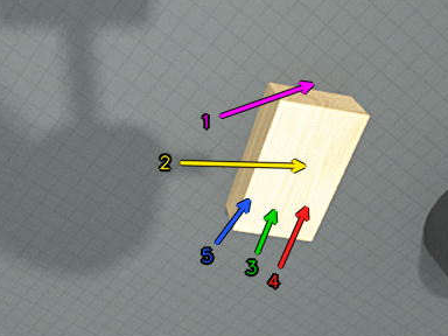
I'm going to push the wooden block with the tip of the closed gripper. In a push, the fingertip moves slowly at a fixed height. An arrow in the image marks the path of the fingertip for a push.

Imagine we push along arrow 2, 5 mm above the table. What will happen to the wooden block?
It slides, and turns counterclockwise by about 25° (seen from above).
